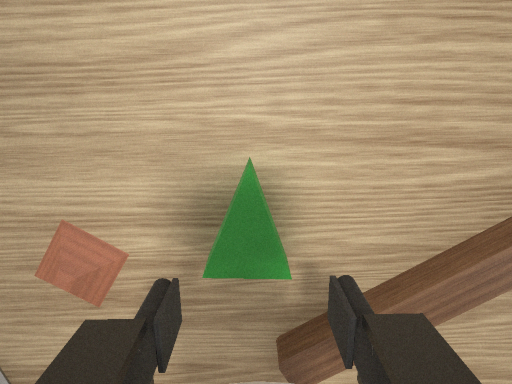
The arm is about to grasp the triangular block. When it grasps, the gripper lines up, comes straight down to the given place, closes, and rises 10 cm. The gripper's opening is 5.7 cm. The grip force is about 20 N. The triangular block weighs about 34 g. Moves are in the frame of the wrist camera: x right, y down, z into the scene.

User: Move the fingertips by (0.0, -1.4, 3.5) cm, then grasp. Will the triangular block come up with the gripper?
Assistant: No.

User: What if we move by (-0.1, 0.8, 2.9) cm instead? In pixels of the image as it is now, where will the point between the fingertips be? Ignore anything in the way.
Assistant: (252, 293)

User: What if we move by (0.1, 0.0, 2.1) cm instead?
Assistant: (257, 282)
